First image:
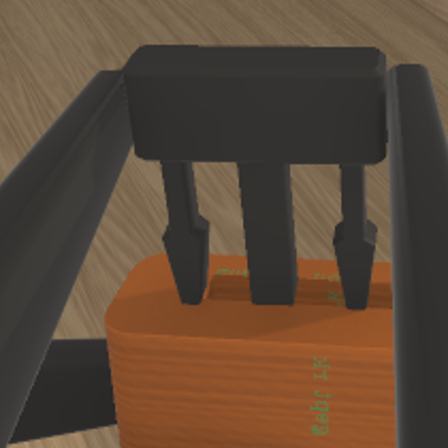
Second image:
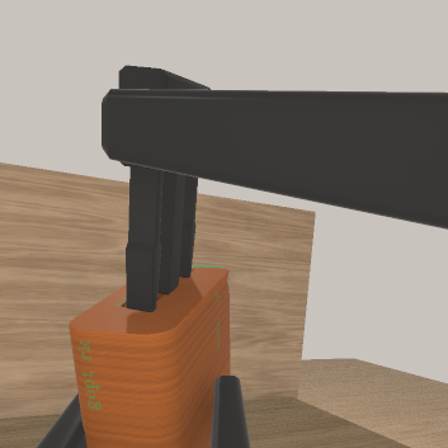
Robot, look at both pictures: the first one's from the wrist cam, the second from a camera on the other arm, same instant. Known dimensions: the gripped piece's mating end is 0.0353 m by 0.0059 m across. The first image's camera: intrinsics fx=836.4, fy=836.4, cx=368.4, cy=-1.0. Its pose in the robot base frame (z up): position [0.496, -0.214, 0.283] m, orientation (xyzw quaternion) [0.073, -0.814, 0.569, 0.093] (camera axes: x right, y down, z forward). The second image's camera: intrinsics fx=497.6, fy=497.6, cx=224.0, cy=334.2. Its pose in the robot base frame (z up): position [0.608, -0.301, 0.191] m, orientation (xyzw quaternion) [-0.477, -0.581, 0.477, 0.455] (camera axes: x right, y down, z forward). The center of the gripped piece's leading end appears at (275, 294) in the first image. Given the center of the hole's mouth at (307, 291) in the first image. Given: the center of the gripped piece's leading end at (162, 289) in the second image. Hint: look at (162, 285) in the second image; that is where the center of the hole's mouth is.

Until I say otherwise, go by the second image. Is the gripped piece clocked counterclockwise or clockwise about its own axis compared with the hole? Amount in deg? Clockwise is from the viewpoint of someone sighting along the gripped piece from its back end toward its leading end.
2 degrees counterclockwise
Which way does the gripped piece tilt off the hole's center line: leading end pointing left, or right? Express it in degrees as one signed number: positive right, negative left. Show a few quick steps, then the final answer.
Leading end at (162, 289)
30 mm back along its center line: (169, 159)
If it were straight, that would be at (153, 158)
The difference has a component of 15.3 px right
At about 4.59 px/mm, that's 15.3 / 4.59 = 3.3 mm
Its back end leans asin(3.3 / 30) = 6° that way, so its leading end points left
So: -6
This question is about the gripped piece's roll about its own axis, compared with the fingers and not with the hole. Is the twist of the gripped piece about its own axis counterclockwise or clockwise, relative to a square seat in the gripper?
clockwise
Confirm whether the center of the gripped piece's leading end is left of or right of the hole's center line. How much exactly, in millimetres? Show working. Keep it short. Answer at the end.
Leading end at (162, 289), hole at (162, 285)
Gap along the axis ≈ 0.5 mm
Pushed straight in, it lands at (162, 291)
Its miss has a component of 0.0 px right
Scale that way ≈ 4.07 px/mm
Offset = 0.0 / 4.07 = 0.0 mm
So: 0.0 mm
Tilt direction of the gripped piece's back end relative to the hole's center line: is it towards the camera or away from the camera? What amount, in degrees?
2 degrees towards
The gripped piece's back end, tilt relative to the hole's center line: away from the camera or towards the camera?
towards
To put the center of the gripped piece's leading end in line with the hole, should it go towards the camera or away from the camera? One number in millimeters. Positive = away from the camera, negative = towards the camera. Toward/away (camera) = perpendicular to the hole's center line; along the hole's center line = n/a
5.6
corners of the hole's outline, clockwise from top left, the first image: (211, 274), (413, 284), (411, 310), (199, 298)
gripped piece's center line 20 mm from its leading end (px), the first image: (267, 198)
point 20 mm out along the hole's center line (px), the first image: (303, 188)
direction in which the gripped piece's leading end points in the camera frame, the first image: [0.02, 0.92, 0.40]
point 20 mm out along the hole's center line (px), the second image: (156, 204)
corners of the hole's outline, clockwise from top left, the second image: (118, 307), (172, 268), (195, 269), (148, 308)
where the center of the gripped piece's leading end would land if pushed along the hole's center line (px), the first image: (275, 297)
